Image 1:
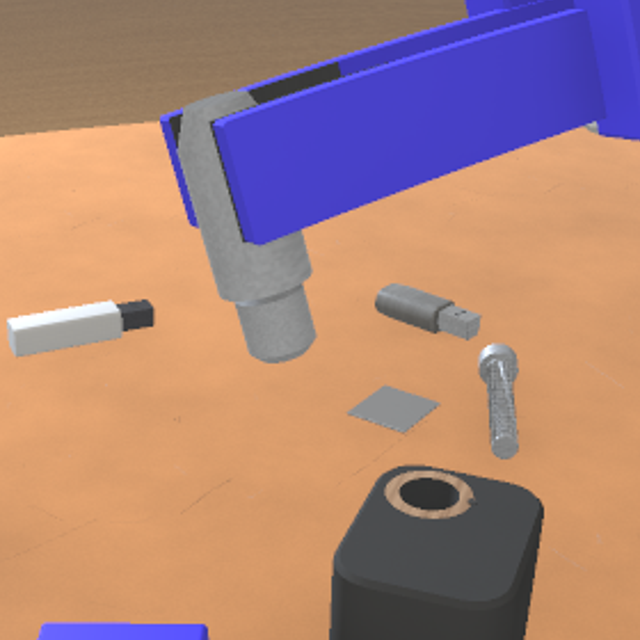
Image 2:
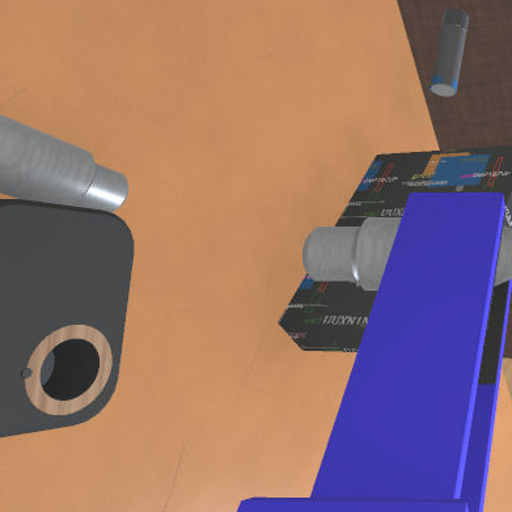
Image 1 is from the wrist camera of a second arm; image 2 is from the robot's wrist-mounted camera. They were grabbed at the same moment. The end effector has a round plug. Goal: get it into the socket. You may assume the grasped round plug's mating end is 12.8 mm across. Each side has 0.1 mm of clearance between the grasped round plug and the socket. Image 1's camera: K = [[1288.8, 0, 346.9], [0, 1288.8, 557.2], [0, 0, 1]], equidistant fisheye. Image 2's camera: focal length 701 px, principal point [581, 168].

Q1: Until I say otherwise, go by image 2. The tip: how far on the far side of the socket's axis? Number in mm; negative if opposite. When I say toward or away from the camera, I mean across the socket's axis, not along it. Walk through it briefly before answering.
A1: Image 2: tip at [310, 253], socket at [70, 369]
Image 1: tip at [285, 352], socket at [429, 494]
Let g be the gap along the axis, d the offset away from image 2's camera, and s the offset downward in image 2
s ≈ -26.2 mm
In image 2 it looks 40.6 mm out along the axis: 0.61 g + 0.79 d + 0.09 s = 40.6
In image 1 it looks 23.3 mm out along the axis: 0.85 g + 0.12 d + 0.52 s = 23.3
Solving: g = 40.1 mm, d = 23.4 mm
Answer: 23.4
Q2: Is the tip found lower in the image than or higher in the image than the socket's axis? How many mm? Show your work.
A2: Tip at [310, 253], socket at [70, 369]
Gap along the axis ≈ 40.4 mm
Pushed straight in, it lands at [177, 255]
Its miss has a component of 114.6 px up in the image
Scale that way ≈ 4.38 px/mm
Offset = 114.6 / 4.38 = 26.2 mm
Answer: higher, 26.2 mm
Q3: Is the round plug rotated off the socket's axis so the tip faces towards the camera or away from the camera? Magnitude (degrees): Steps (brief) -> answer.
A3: If it were straight, the round plug would be seen about 51° from end-on
It's seen about 68° from end-on
Its back end leans 68 - 51 = 17° away from the camera, so its tip points towards the camera
Answer: towards, 17 degrees
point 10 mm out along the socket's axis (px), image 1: [433, 453]
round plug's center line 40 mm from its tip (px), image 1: [227, 145]
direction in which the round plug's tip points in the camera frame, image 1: [0.23, 0.84, 0.49]
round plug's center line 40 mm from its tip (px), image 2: [478, 253]
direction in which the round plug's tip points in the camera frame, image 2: [-1.00, 0.00, 0.02]
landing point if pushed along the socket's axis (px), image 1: [281, 535]
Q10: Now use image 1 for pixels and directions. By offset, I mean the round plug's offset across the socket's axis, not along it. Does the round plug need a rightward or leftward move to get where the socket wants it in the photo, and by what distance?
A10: Rightward, 29.7 mm
